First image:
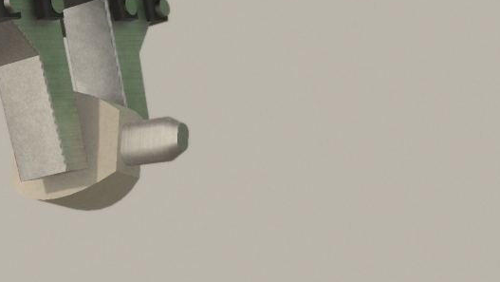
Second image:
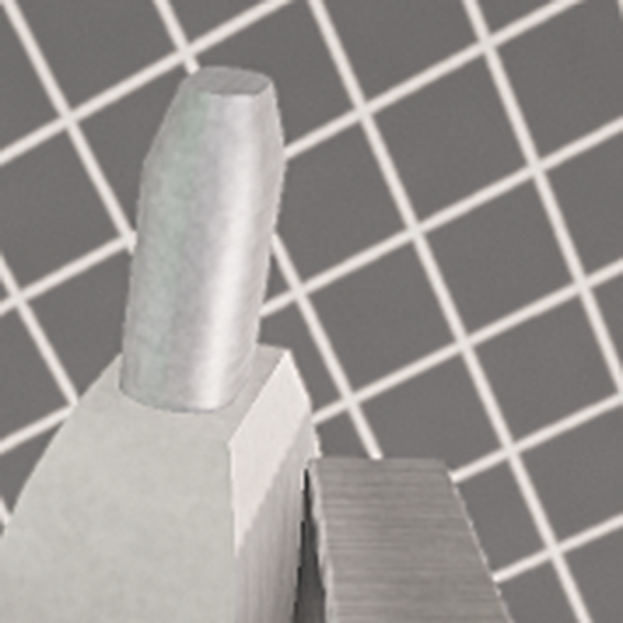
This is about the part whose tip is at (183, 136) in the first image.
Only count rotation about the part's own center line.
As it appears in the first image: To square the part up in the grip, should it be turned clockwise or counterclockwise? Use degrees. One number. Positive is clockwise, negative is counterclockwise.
-16
